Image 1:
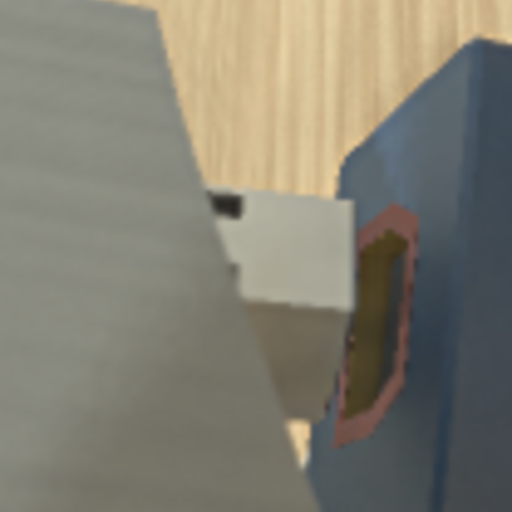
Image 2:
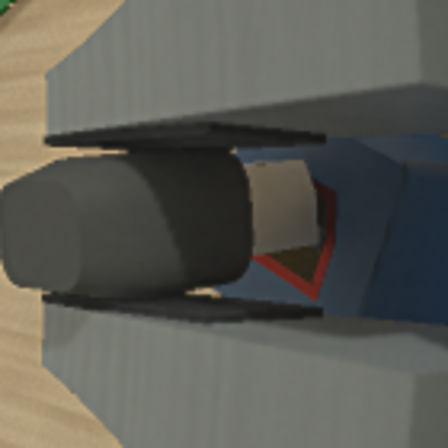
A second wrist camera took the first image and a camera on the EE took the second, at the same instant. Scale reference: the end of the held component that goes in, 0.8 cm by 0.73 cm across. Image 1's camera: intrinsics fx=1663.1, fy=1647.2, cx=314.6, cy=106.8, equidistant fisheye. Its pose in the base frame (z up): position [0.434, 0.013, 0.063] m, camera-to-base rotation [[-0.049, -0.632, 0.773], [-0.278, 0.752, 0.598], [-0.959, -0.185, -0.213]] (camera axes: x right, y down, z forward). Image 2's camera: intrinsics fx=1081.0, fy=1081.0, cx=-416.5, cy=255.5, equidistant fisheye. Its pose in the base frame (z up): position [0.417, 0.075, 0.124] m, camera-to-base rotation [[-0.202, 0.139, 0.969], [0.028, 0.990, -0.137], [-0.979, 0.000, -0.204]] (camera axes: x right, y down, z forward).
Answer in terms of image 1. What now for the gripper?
Tilt the held component's back end 3° toward the top of the picture and 6° nearer to the camera, pivoting on its tip. Roll it 22° clockwise, as seen from its back end. Shift the held component 1 mm toward the bottom of the picture and 2 mm further from the camera. Then guide it straight in.
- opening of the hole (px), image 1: (376, 321)
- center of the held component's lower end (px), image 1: (340, 302)
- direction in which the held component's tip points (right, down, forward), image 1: [0.99, 0.12, 0.12]
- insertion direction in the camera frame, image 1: [0.96, 0.19, 0.21]
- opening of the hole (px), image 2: (294, 226)
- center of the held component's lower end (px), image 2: (286, 201)
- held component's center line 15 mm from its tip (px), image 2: (170, 217)
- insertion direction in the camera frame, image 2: [0.98, 0.00, 0.20]
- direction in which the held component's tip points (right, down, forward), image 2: [0.98, -0.11, 0.19]
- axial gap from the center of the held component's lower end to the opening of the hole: 2 mm
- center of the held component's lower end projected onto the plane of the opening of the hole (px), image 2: (301, 202)
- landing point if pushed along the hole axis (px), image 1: (393, 311)

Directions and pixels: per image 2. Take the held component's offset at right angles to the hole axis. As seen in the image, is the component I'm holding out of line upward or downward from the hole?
upward
